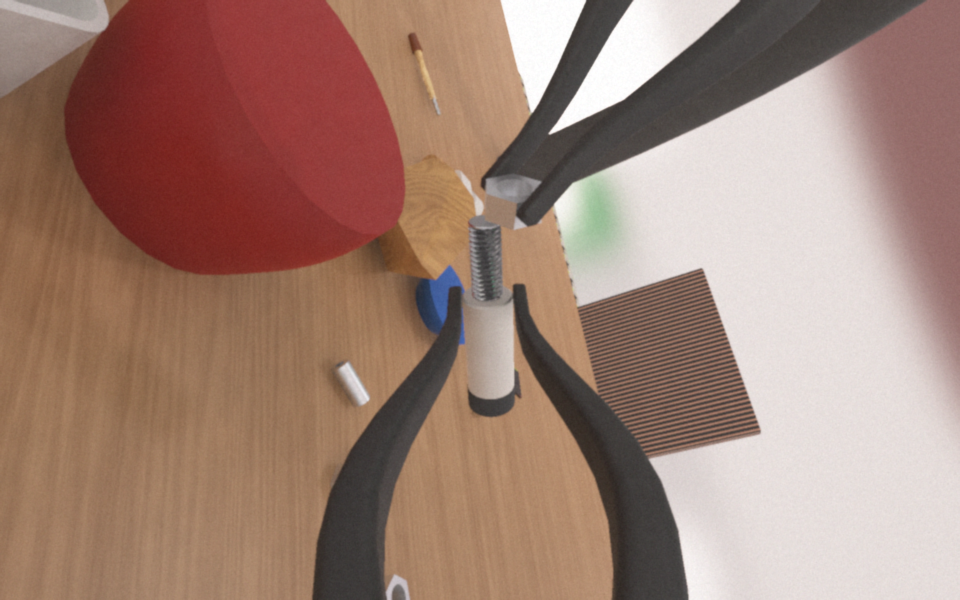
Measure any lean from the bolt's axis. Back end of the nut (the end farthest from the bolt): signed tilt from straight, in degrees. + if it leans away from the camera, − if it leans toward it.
-6°
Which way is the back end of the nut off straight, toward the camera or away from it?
Toward the camera, by 6°.
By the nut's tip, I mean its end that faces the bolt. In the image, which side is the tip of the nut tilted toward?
Left
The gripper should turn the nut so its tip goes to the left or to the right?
So the tip goes to the right.
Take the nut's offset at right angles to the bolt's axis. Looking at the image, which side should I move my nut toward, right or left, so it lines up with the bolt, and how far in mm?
Left, 8.1 mm
